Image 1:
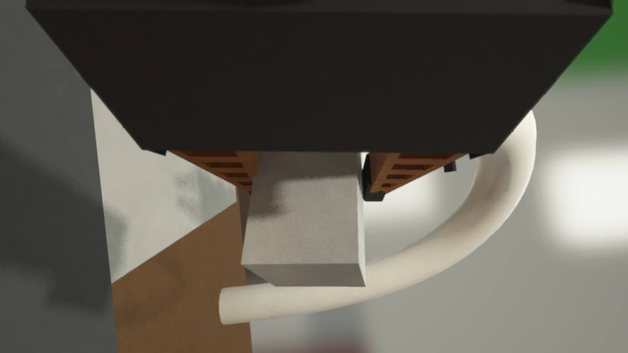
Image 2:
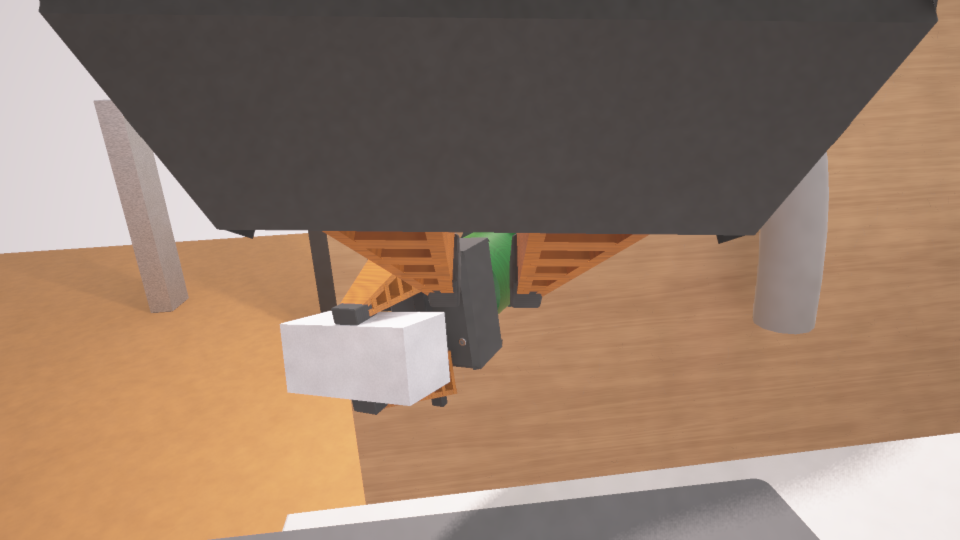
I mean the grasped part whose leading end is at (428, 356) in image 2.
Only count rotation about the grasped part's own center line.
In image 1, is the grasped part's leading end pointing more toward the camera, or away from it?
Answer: away
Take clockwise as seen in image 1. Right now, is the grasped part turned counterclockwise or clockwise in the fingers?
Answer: counterclockwise
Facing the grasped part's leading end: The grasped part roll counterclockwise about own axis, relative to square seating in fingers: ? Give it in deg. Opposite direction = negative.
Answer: -11
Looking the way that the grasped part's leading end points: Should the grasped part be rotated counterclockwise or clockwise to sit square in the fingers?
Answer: clockwise
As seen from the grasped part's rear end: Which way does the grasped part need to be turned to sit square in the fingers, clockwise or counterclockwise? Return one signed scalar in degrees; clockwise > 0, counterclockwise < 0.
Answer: 11
